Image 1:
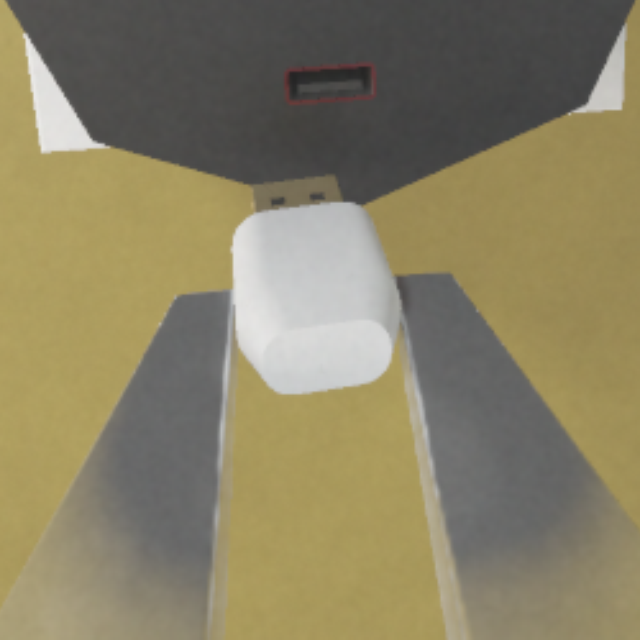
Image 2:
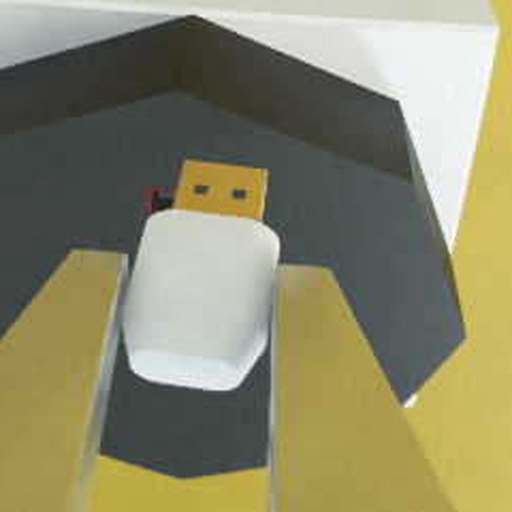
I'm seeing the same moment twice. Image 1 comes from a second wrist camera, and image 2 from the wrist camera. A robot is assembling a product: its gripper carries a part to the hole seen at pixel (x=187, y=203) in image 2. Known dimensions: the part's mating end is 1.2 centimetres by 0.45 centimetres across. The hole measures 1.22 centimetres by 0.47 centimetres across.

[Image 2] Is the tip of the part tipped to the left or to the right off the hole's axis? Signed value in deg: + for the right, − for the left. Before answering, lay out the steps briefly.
Tip at [225, 174]
30 mm back along its center line: [190, 343]
If it were straight, that would be at [211, 328]
The difference has a component of 19.2 px to the left
At about 8.35 px/mm, that's 19.2 / 8.35 = 2.3 mm
Its back end leans asin(2.3 / 30) = 4° that way, so its tip points to the right
=> 4
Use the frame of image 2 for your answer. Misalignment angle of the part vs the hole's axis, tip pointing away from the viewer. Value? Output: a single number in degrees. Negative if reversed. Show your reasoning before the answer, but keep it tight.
If it were straight, the part would be seen about 39° from end-on
It's seen about 46° from end-on
Its back end leans 46 - 39 = 7° away from the viewer, so its tip points toward the viewer
=> -7
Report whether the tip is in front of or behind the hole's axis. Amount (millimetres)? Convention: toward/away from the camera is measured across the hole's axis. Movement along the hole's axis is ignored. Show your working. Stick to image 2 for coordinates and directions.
Image 2: tip at [225, 174], hole at [187, 203]
Image 1: tip at [294, 194], hole at [330, 83]
Let g be the gap along the axis, d the offset away from image 2's camera, and s the offset to the right in image 2
s ≈ 5.2 mm
In image 2 it looks -5.0 mm out along the axis: 0.66 g + 0.75 d - 0.02 s = -5.0
In image 1 it looks 14.4 mm out along the axis: 0.47 g - 0.87 d - 0.12 s = 14.4
Solving: g = 7.6 mm, d = -13.2 mm
=> 13.2 mm in front
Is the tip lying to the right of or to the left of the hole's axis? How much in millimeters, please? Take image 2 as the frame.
5.2 mm right
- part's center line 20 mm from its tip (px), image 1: [311, 276]
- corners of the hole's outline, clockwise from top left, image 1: [287, 71], [371, 66], [372, 95], [289, 101]
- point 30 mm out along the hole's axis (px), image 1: [346, 212]
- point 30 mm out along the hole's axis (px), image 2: [168, 345]
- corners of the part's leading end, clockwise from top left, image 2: [184, 158], [267, 168], [266, 190], [184, 179]
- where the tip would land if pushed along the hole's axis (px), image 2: [228, 143]
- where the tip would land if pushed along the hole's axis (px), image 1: [293, 163]
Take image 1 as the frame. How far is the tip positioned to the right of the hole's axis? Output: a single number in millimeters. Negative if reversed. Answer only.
-6.3
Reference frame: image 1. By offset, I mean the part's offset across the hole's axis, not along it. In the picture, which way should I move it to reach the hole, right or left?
right
